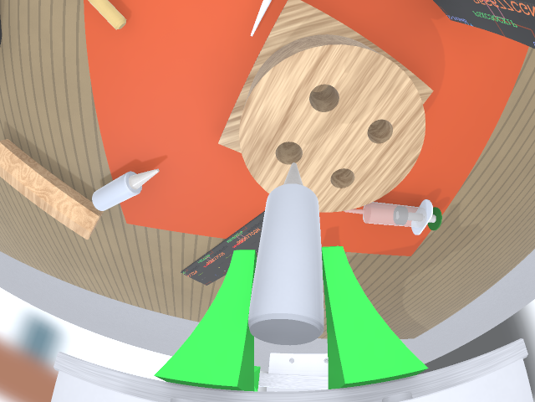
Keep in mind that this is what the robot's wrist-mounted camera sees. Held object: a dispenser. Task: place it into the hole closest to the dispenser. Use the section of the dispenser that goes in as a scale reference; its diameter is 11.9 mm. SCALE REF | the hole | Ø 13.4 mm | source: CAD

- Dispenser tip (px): (294, 164)
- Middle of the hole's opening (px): (289, 153)
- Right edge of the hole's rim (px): (302, 152)
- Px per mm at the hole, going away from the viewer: 1.7
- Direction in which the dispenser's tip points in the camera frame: [0.10, -0.63, 0.77]
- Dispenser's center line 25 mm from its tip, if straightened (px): (296, 201)
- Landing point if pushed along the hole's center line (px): (293, 153)
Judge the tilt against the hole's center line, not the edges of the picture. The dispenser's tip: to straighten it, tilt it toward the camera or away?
Toward, by 3°.
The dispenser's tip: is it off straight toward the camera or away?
Away, by 3°.
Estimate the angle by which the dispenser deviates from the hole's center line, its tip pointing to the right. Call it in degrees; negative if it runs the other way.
3
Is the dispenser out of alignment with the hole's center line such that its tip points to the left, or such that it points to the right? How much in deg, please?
3° right
